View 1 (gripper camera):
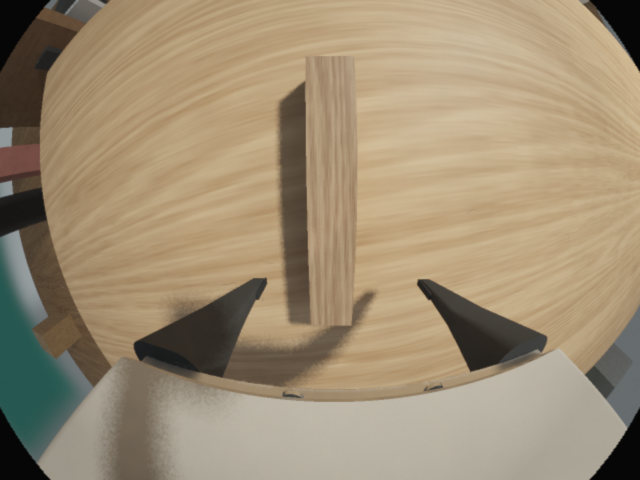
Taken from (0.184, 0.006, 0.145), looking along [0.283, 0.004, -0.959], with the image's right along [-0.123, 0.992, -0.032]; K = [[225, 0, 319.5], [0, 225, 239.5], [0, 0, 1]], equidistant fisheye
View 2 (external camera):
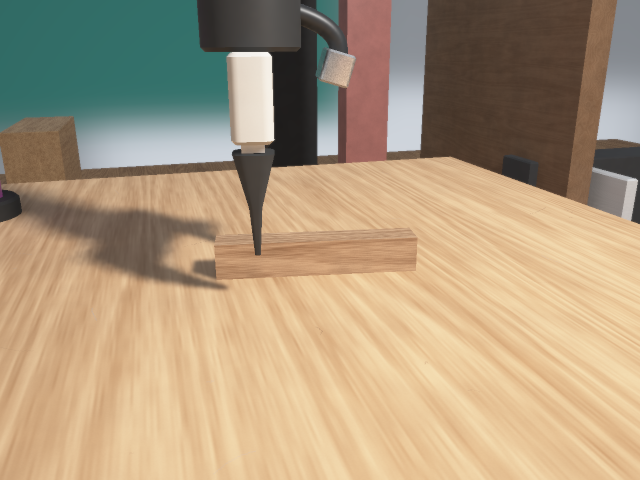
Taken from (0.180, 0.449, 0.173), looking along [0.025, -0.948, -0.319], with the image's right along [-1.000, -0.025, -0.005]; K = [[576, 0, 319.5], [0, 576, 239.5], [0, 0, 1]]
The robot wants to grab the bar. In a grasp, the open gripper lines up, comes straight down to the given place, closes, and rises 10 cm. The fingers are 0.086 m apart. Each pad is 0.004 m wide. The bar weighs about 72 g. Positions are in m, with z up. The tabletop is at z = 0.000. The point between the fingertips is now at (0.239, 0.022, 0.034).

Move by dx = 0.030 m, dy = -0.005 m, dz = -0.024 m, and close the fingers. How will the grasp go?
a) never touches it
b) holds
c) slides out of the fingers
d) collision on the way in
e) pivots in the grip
b

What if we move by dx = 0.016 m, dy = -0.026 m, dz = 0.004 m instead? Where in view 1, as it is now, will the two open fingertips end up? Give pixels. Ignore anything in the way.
(224, 299) and (369, 305)

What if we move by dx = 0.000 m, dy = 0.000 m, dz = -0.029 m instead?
(277, 261) and (402, 262)

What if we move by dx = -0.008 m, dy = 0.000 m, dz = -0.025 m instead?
(277, 252) and (407, 254)
